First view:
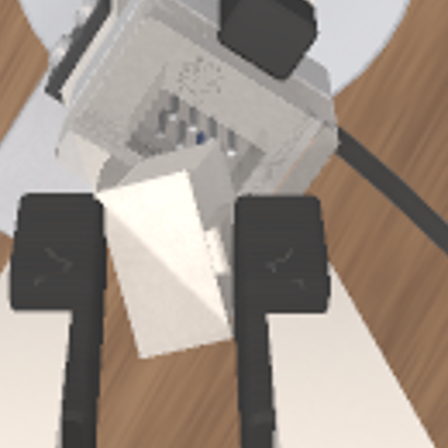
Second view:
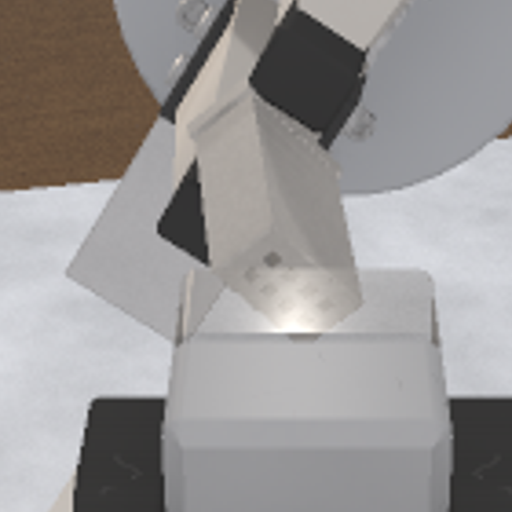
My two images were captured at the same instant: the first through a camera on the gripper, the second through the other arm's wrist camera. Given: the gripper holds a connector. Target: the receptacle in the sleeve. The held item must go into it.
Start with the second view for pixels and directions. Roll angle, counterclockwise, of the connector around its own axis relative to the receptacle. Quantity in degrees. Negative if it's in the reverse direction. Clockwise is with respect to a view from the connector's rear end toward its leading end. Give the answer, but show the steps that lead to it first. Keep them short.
Across its leading end, its midline runs from [258, 313] to [320, 267]
Matched to the receptacle, that would run from [248, 293] to [329, 288]
So it's rolled about 41° clockwise
Answer: -41
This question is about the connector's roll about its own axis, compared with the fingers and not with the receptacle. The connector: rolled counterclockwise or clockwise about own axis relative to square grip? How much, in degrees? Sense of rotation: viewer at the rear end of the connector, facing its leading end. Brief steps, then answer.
Across its leading end, its midline runs from [258, 313] to [320, 267]
Square in the fingers, that would run from [266, 318] to [311, 261]
So it's rolled about 16° counterclockwise
Answer: counterclockwise, 16°
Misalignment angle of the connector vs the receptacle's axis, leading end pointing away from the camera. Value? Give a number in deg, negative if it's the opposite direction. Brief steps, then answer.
Leading end at [288, 290]
20 mm back along its center line: [268, 164]
If it were straight, that would be at [290, 199]
The difference has a component of 37.2 px closer to the camera
At about 9.29 px/mm, that's 37.2 / 9.29 = 4.0 mm
Its rear end leans asin(4.0 / 20) = 12° that way, so its leading end points farther from the camera
Answer: 12
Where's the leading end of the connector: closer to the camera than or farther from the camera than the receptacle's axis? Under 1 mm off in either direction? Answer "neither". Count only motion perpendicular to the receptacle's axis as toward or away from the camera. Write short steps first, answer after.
The second view: leading end at [288, 290], receptacle at [307, 407]
The first view: leading end at [200, 213], receptacle at [195, 149]
Let g be the gap along the axis, d the offset away from the second view's camera, and s the offset to the right in the second view
s ≈ -1.7 mm
In the second view it looks 10.7 mm out along the axis: 0.51 g - 0.86 d - 0.01 s = 10.7
In the first view it looks 6.1 mm out along the axis: 0.35 g + 0.44 d + 0.82 s = 6.1
Solving: g = 21.2 mm, d = 0.2 mm
Answer: neither
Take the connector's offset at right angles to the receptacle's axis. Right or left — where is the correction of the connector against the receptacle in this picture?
Right
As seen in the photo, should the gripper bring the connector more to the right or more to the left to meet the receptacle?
It should bring it more to the right.
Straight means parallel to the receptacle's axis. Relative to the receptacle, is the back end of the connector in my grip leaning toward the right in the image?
No
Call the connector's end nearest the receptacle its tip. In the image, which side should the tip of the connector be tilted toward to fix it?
Left
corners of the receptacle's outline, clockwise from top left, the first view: [163, 88], [267, 152], [227, 208], [124, 145]
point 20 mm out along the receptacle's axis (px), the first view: [190, 221]
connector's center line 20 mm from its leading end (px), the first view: [169, 257]
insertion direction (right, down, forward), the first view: [0.05, -0.42, 0.91]
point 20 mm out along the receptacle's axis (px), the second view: [307, 295]
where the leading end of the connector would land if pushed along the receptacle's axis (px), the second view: [286, 409]
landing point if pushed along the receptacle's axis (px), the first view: [205, 137]
